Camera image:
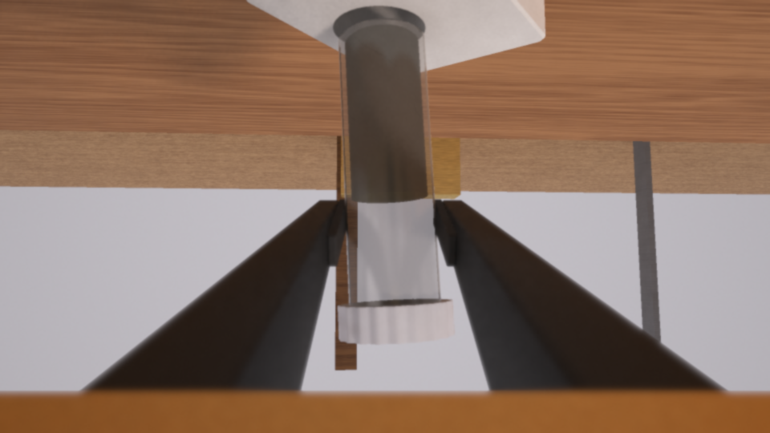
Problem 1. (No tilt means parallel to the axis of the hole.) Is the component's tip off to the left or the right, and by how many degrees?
The left, 3°
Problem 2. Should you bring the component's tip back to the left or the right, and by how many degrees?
The right, 3°
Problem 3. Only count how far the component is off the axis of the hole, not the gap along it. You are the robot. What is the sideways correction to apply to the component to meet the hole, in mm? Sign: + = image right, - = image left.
-0.6 mm
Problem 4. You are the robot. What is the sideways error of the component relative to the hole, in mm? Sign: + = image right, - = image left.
+0.6 mm
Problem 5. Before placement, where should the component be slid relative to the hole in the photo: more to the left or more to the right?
It should be slid more to the left.
